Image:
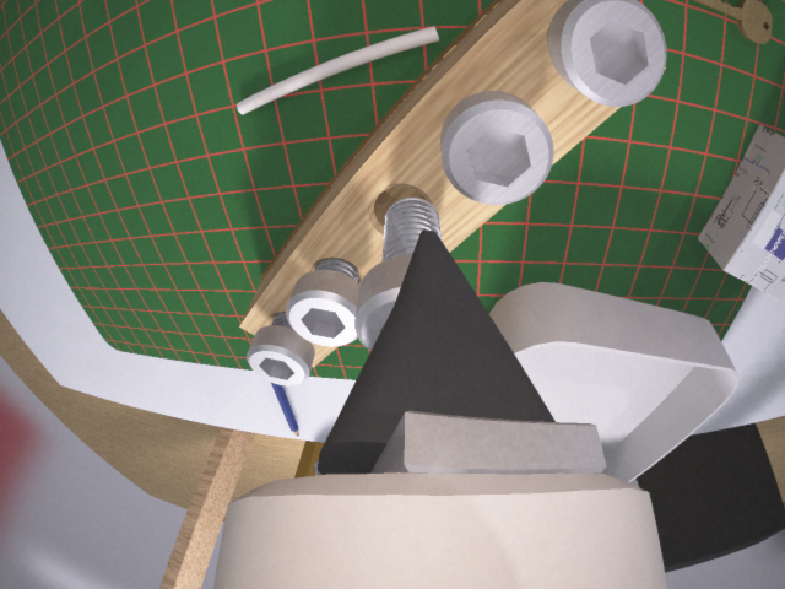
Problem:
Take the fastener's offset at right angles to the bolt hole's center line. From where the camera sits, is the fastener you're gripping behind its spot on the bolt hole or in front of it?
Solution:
Behind

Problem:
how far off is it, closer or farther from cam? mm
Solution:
farther, 0.9 mm

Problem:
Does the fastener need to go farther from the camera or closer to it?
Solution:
Closer to the camera, by 0.9 mm.

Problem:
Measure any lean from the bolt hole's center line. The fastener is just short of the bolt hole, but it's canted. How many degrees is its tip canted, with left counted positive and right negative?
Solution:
+3°

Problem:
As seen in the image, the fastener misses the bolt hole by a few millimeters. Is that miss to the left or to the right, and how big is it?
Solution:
To the right, 4.4 mm

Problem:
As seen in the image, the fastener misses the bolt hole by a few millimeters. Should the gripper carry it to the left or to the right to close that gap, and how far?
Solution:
To the left, 4.4 mm

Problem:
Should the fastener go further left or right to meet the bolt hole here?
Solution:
left
